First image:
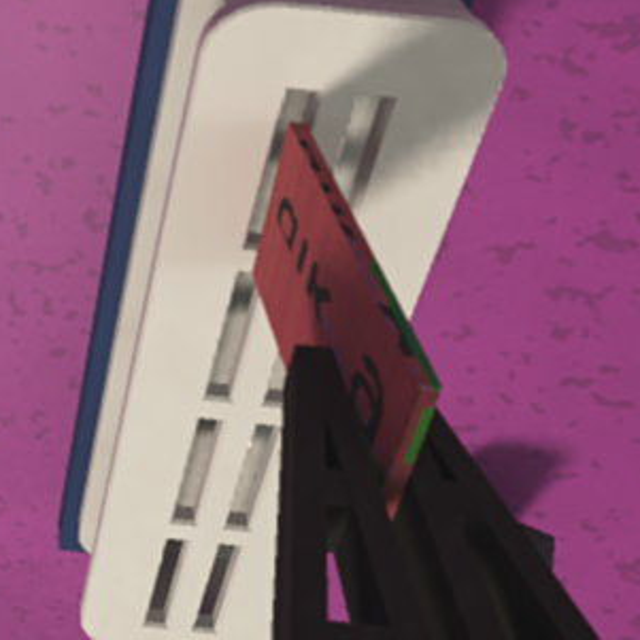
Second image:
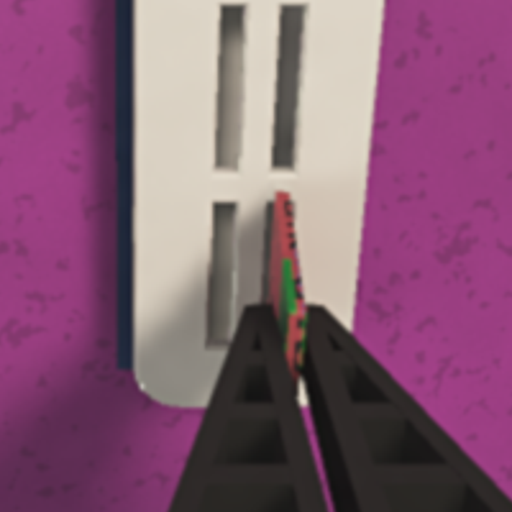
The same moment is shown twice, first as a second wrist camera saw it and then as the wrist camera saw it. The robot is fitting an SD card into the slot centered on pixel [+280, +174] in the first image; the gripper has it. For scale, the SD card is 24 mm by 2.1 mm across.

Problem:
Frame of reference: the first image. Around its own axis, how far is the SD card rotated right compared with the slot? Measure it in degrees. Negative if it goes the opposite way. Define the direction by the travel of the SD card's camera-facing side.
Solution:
0

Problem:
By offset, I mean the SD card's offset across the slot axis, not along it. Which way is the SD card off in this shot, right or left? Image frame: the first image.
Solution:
It's off to the left.

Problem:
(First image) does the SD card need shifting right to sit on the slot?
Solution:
yes

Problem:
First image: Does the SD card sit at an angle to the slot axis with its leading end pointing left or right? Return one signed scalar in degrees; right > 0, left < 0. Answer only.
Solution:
-5

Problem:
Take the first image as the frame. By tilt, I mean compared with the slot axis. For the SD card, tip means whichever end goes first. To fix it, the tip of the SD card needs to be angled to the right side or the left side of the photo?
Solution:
It needs to be angled to the right side.

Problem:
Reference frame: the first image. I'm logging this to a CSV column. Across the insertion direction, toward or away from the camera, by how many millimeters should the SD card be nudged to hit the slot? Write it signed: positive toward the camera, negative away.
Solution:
3

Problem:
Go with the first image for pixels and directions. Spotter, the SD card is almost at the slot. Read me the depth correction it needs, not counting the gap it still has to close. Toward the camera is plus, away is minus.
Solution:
+3 mm

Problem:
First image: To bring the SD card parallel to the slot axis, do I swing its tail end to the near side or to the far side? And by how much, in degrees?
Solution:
0°
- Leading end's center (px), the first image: x=277, y=199
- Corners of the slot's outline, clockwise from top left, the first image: x=288, y=90, x=318, y=93, x=274, y=249, x=246, y=246
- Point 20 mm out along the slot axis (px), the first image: x=329, y=328
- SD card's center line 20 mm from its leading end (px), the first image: x=341, y=353
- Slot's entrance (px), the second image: x=276, y=277
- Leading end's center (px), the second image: x=277, y=260
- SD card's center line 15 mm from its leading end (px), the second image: x=283, y=315
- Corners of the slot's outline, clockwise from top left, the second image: x=269, y=203, x=292, y=203, x=282, y=347, x=260, y=347
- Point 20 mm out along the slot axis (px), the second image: x=295, y=350
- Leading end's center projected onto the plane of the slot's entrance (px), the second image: x=276, y=258
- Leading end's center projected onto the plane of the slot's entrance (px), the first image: x=275, y=194
